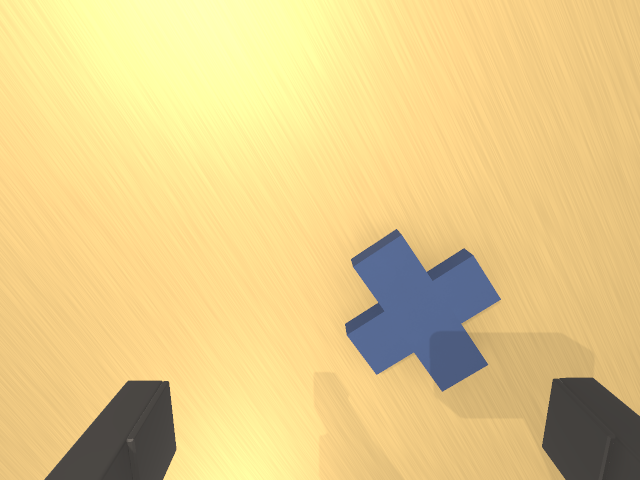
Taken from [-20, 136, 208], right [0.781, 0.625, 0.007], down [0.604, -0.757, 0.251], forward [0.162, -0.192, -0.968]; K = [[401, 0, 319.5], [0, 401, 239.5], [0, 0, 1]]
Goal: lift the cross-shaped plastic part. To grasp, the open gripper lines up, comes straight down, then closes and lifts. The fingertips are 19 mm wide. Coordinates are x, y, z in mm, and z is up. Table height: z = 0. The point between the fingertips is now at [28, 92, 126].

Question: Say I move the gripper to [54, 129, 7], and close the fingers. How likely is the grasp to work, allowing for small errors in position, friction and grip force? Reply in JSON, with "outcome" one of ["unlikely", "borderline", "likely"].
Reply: {"outcome": "borderline"}

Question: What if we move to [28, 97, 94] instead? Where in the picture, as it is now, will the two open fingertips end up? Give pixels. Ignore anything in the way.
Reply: [217, 336] and [502, 335]

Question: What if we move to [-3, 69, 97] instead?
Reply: [77, 349] and [368, 347]
